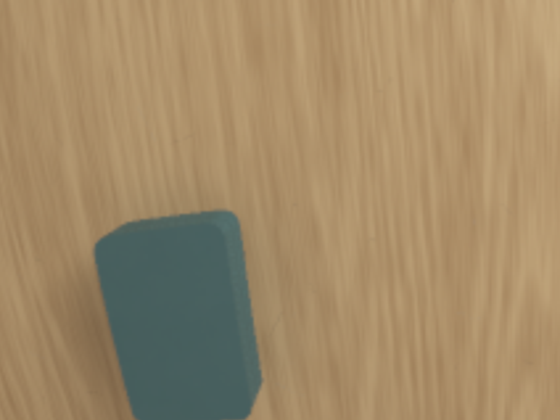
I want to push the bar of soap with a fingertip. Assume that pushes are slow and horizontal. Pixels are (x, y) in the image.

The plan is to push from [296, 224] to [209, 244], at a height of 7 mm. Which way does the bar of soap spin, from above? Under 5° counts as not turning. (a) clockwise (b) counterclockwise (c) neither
b
